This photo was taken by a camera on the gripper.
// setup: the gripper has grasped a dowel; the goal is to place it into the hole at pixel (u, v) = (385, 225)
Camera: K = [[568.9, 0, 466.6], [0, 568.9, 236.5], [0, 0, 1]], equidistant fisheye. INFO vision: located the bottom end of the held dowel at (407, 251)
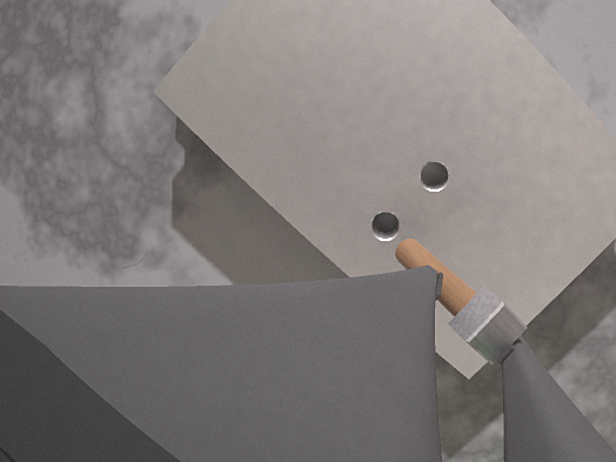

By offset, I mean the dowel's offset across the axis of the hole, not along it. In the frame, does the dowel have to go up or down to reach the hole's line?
It has to go up in the frame.

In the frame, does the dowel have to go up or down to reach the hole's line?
It has to go up in the frame.

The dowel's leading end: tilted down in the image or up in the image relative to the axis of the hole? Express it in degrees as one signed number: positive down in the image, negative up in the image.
-10

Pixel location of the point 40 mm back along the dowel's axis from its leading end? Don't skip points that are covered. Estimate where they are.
(494, 331)

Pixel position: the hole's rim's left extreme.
(371, 226)

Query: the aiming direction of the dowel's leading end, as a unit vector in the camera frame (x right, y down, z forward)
[-0.51, -0.38, 0.77]

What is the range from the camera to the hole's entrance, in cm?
15.4 cm

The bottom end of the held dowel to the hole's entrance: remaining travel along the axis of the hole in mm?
Unclear when looking along the axis: roughly 0 to 16 mm. A side view would help.

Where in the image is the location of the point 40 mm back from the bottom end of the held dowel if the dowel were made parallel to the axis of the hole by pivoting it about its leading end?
(415, 310)

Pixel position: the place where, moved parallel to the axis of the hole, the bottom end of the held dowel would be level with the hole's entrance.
(406, 239)
